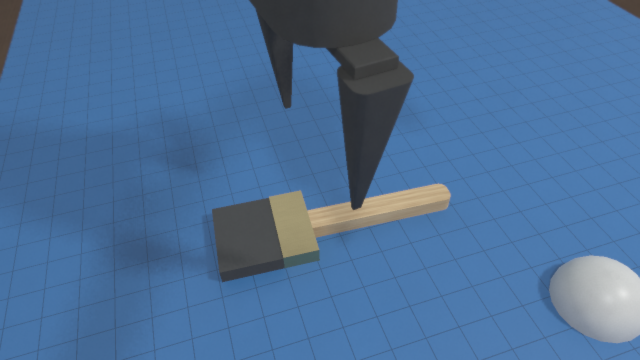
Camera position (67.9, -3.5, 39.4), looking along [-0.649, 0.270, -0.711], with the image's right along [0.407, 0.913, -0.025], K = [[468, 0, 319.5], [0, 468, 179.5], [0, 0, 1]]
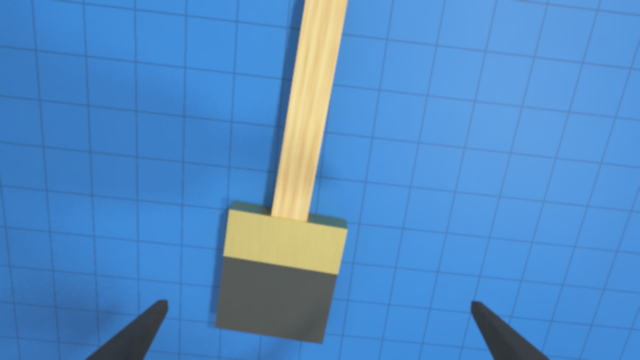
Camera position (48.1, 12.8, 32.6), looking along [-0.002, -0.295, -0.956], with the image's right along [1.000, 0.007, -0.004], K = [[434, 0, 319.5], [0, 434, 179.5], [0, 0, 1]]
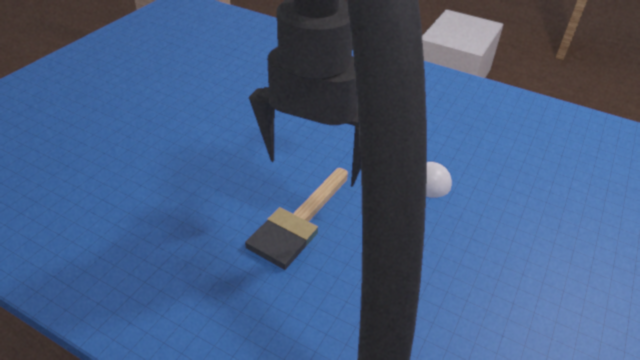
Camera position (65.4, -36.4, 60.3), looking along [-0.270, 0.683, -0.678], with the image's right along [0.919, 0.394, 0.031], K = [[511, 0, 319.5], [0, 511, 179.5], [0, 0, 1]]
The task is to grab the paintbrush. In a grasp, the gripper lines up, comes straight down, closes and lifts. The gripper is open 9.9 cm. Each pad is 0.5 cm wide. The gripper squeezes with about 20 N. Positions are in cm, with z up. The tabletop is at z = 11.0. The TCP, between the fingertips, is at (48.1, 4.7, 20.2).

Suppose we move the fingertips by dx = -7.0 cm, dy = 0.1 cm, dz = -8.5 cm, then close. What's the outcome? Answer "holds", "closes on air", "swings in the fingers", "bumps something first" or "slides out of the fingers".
bumps something first

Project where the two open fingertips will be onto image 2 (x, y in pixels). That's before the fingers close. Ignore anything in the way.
(88, 207) and (280, 208)
